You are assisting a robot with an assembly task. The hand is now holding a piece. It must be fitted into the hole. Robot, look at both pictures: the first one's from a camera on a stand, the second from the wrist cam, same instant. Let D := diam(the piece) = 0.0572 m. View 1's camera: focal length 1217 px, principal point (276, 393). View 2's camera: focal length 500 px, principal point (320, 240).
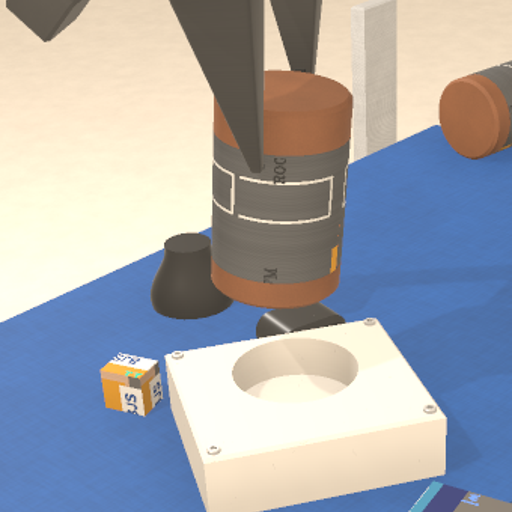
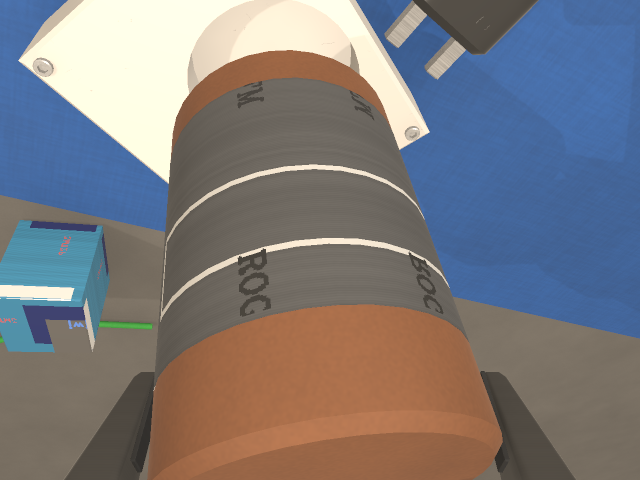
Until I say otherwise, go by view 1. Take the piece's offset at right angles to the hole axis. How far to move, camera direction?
2.9 mm toward the camera.

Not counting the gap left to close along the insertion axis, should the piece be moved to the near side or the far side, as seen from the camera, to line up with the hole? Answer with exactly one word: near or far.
near

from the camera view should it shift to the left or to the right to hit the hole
to the right

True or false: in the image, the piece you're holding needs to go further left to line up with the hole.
False

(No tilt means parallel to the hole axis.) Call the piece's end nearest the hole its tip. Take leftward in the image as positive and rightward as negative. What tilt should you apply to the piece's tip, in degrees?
-6°

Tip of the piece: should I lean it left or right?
Right.

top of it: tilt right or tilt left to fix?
left
